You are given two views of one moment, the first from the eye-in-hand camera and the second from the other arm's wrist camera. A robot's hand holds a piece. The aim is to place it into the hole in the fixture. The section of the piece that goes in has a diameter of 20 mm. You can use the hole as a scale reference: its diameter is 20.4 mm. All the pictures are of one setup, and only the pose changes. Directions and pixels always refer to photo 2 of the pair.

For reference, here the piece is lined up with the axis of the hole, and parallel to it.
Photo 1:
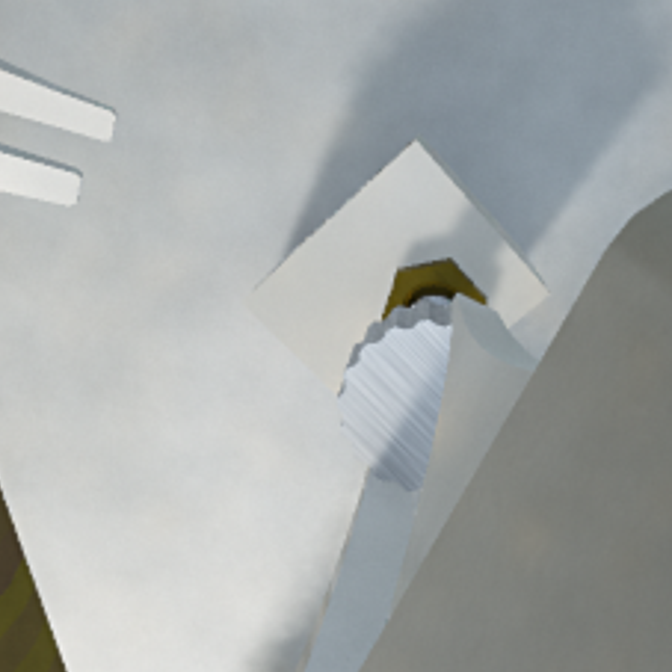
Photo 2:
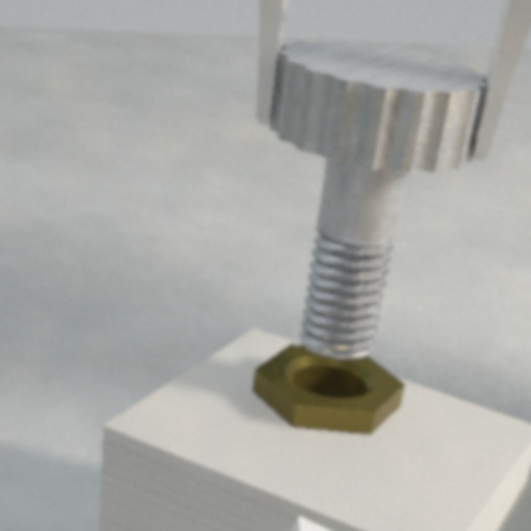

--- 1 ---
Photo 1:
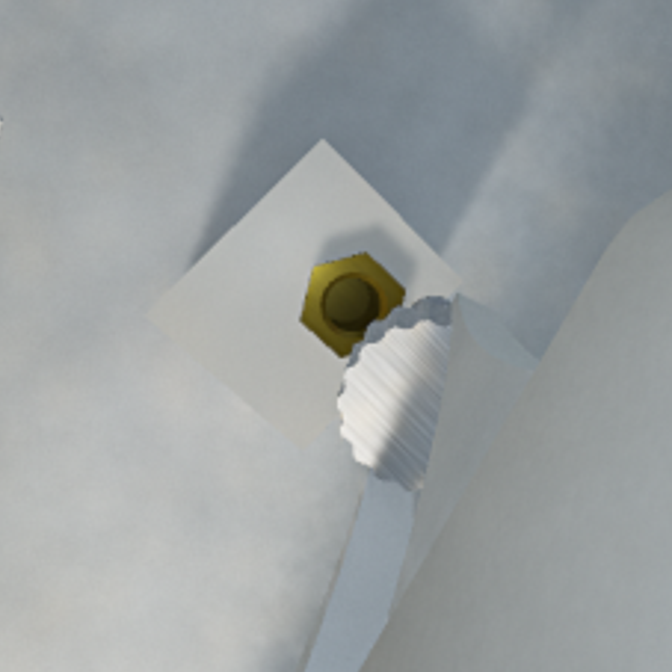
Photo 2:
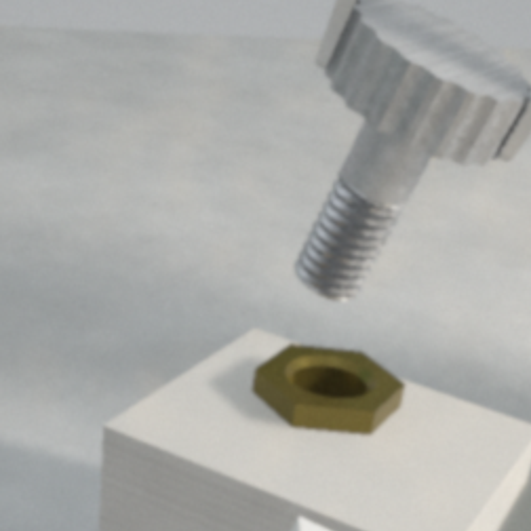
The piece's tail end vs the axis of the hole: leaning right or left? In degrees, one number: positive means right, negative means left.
16.3
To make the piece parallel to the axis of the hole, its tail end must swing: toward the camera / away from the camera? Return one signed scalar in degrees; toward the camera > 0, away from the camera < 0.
-7.2
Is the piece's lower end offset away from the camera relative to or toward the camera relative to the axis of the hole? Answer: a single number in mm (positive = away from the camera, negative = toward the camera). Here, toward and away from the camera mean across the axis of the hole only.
26.4

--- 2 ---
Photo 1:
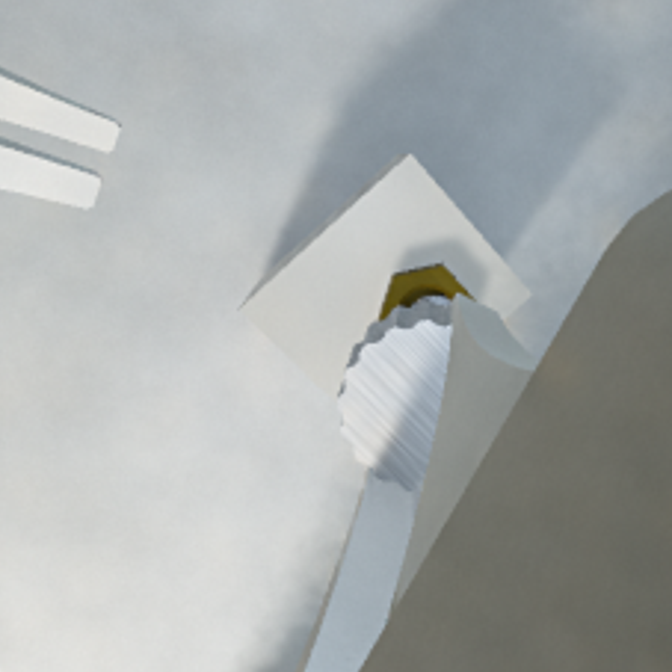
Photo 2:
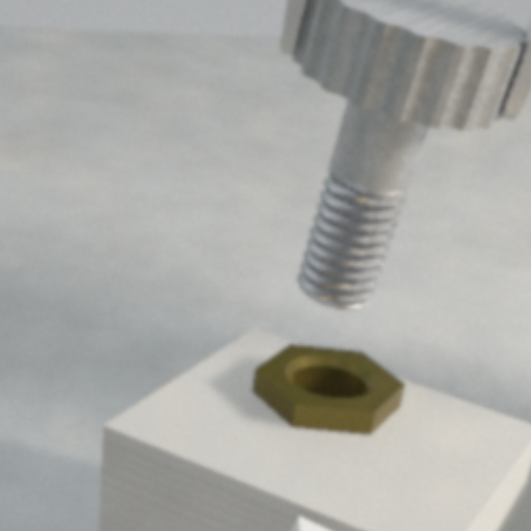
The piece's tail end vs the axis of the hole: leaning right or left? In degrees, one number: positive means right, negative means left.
7.0
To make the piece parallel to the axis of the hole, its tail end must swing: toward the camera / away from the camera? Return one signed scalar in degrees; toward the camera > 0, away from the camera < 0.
-5.0
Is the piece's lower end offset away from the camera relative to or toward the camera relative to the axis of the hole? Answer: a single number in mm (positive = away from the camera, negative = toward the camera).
-2.5

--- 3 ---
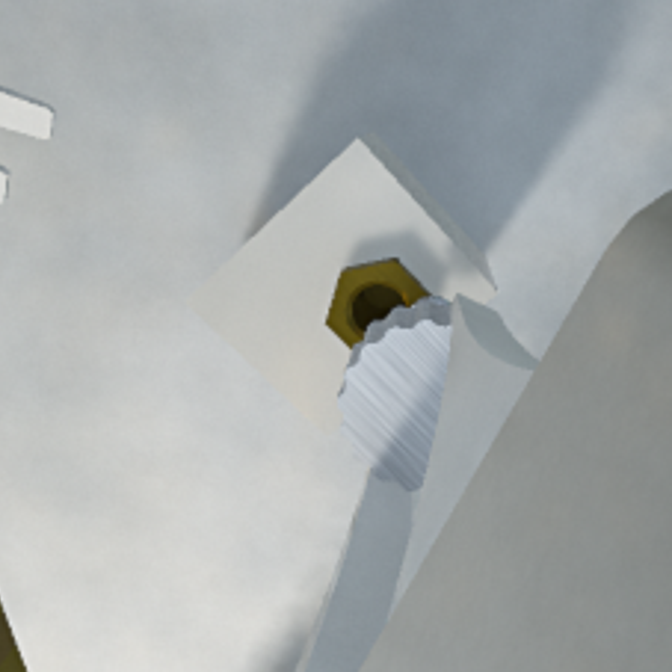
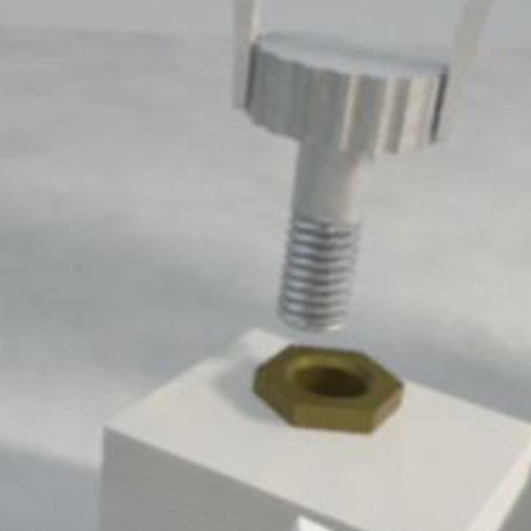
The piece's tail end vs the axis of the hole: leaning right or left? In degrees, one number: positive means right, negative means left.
-0.1
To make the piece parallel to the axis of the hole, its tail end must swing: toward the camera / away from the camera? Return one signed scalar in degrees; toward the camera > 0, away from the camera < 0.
0.0
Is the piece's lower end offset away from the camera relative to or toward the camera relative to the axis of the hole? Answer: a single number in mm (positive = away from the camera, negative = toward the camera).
18.4

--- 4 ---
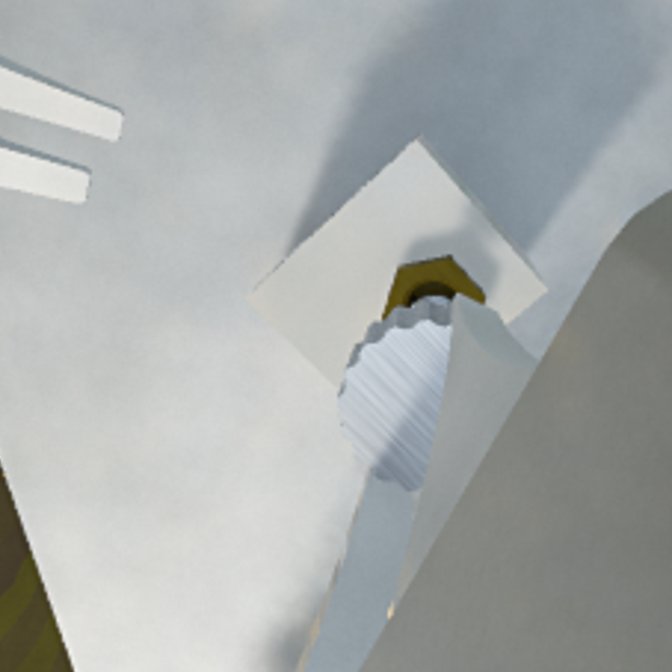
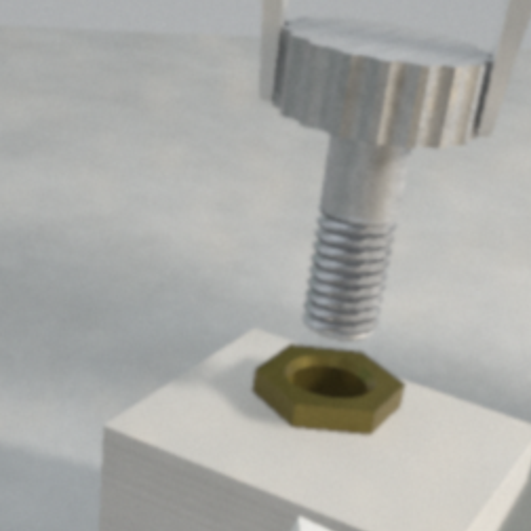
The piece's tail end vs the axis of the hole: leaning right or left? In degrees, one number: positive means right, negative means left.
0.0
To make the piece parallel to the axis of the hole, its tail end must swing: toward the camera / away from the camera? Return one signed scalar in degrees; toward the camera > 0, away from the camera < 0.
0.1
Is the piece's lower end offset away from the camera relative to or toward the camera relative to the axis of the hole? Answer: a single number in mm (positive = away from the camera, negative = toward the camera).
0.0

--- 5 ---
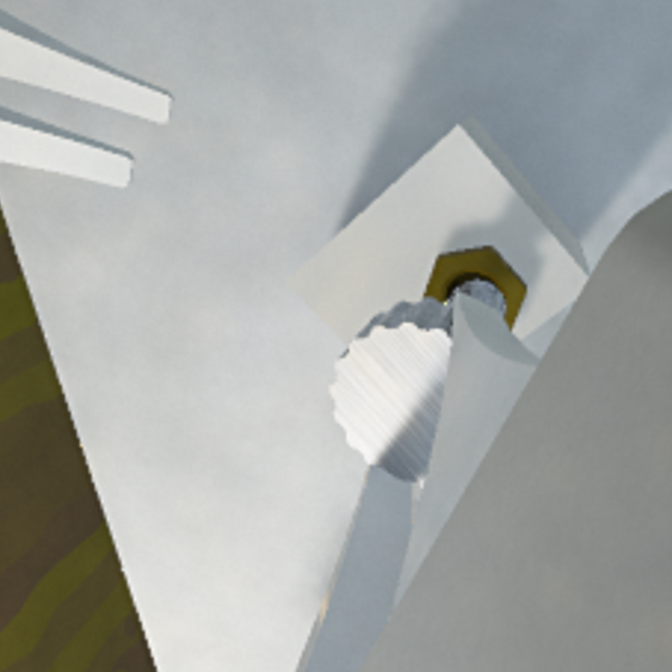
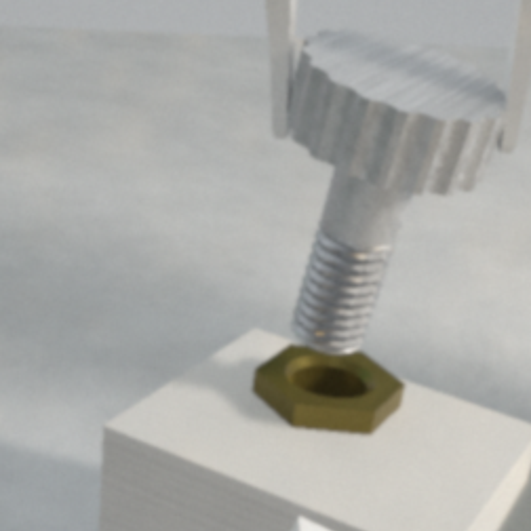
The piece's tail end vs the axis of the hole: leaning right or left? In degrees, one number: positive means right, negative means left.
6.9
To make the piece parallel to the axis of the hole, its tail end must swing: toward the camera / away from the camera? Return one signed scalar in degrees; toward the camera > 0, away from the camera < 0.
-6.9
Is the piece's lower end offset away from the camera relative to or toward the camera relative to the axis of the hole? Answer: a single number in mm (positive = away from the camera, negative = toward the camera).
1.9
